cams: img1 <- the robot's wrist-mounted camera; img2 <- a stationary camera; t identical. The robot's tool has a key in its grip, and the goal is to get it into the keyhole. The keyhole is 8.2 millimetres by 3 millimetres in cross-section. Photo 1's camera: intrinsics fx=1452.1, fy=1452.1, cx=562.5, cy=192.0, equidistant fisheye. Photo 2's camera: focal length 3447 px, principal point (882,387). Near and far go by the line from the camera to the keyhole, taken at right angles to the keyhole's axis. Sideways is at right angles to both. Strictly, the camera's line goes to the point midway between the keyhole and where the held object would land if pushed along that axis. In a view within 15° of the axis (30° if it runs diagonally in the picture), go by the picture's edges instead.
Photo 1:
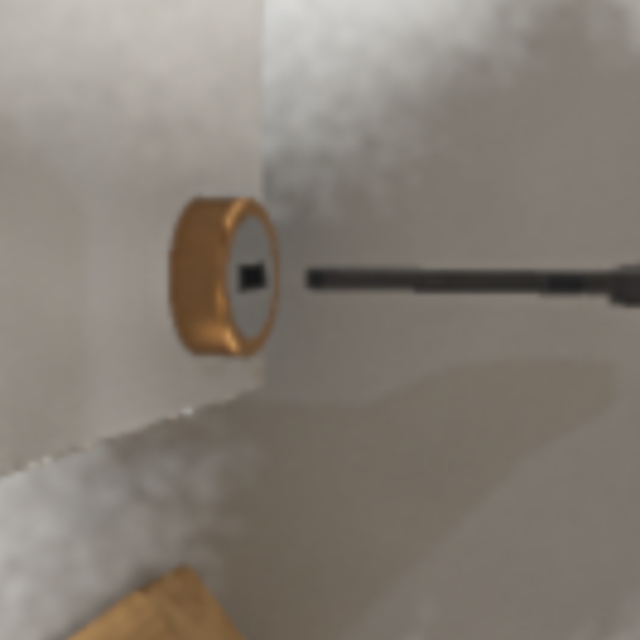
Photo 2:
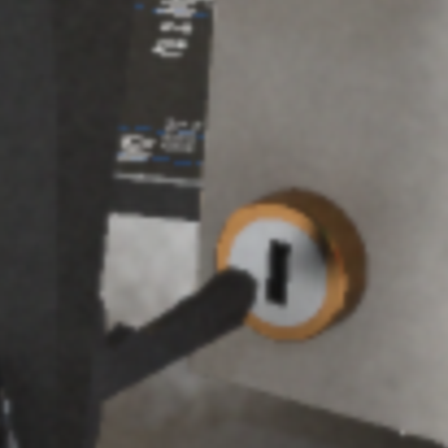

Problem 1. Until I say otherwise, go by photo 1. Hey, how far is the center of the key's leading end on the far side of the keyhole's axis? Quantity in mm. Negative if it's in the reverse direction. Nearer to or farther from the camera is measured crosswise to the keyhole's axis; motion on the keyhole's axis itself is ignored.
0.0

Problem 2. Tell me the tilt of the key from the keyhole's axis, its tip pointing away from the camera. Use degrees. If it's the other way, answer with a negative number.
0
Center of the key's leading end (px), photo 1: (308,278)
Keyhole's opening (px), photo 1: (251,277)
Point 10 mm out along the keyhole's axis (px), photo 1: (337,279)
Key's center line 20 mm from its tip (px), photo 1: (487,281)
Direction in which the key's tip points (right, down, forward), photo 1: [-0.99, 0.00, 0.17]
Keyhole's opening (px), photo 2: (278,272)
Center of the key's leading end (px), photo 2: (249,287)
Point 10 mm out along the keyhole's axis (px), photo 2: (234,295)
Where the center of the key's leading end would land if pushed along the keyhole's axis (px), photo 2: (278,272)
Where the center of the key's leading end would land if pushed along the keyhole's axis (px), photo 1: (252,277)
